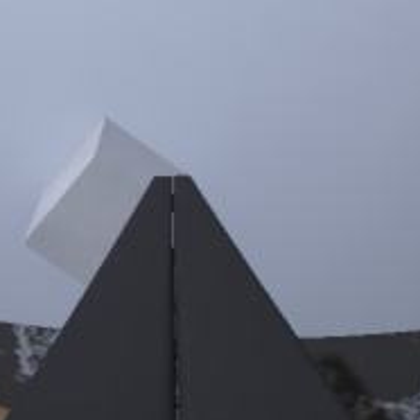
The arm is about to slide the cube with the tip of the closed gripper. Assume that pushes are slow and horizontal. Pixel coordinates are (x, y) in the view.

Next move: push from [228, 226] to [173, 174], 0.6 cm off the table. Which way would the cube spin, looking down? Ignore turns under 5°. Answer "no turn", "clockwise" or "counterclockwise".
counterclockwise
